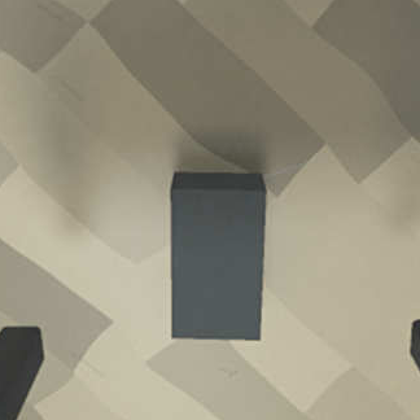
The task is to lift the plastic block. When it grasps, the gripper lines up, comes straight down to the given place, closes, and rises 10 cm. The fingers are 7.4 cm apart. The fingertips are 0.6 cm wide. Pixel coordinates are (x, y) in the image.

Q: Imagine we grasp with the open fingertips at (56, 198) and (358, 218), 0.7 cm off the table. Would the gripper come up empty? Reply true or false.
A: false
